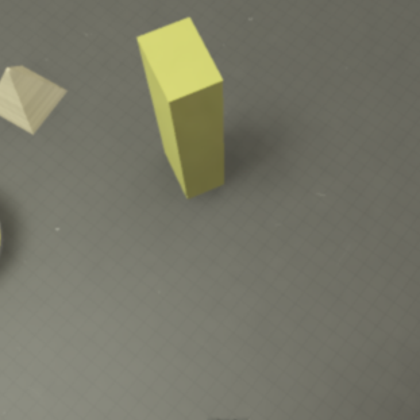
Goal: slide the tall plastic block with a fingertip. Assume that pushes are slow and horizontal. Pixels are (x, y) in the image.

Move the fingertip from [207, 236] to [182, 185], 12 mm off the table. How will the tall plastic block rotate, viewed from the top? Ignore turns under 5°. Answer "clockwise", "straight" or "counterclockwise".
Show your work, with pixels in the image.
In the image, it goes mostly up.
The center of mass is at [188, 123]. Projected to the push's height, it's at [193, 159].
The push's line passes left of the center of mass.
Pushing up, left of the center of mass, turns it clockwise.
Answer: clockwise
